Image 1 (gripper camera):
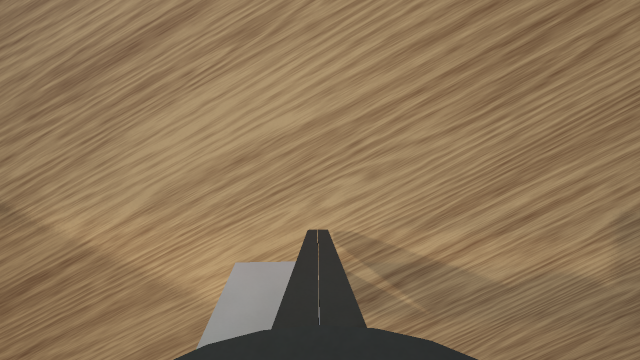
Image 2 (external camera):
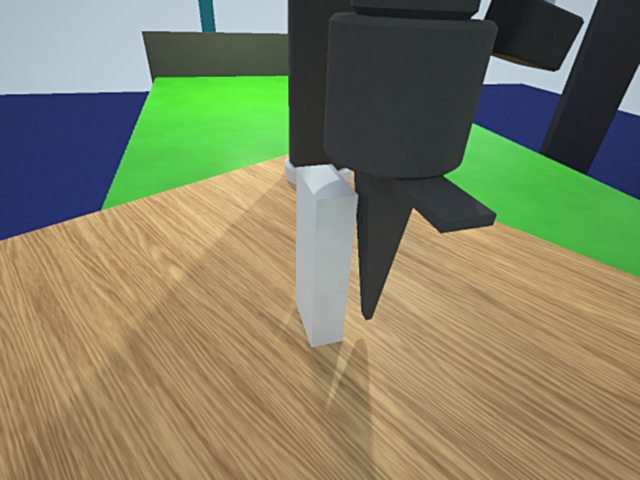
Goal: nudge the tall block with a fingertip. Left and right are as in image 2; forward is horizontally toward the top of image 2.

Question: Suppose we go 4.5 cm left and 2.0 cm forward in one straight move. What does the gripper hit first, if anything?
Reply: The tall block
